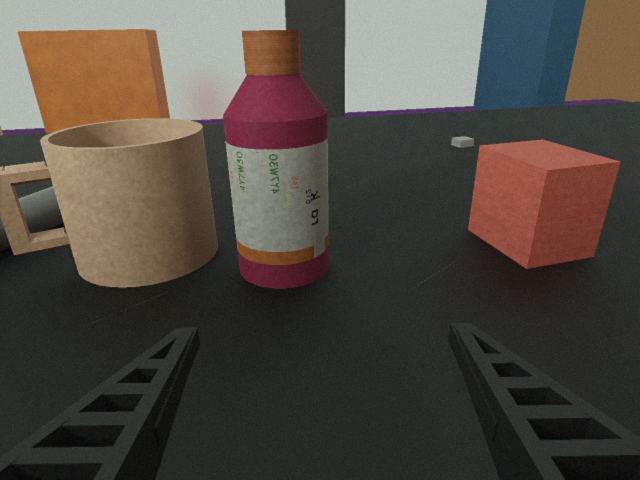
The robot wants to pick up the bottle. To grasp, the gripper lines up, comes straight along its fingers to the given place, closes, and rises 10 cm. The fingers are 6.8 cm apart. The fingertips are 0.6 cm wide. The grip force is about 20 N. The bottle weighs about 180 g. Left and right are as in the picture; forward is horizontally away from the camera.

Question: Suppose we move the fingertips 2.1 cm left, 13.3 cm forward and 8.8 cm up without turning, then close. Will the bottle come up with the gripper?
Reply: No
